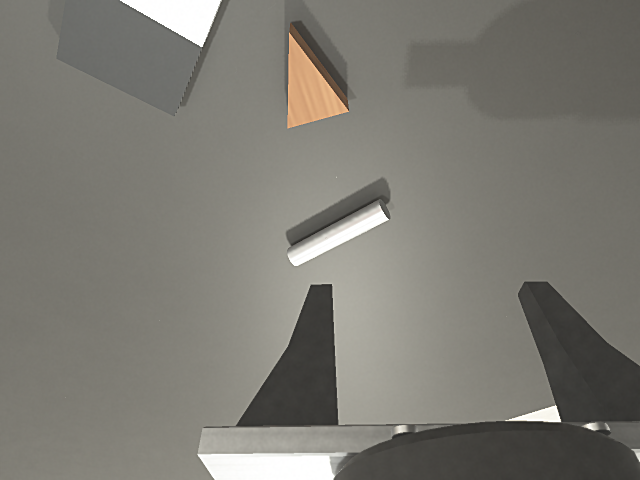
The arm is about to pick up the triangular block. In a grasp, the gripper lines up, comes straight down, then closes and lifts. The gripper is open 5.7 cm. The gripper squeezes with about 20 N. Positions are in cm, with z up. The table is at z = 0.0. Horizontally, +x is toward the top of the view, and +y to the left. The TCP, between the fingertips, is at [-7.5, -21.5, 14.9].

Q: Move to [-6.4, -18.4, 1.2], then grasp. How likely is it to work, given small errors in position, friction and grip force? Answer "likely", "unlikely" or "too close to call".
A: too close to call

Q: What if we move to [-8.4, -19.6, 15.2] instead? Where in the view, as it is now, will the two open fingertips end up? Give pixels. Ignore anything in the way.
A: [272, 315] and [455, 312]

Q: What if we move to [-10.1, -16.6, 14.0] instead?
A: [196, 314] and [353, 312]

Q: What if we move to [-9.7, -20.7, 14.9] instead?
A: [306, 330] and [474, 328]

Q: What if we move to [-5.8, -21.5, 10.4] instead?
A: [329, 156] and [491, 154]

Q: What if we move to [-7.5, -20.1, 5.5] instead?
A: [296, 128] and [418, 127]

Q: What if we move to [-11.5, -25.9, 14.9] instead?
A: [448, 356] and [601, 354]
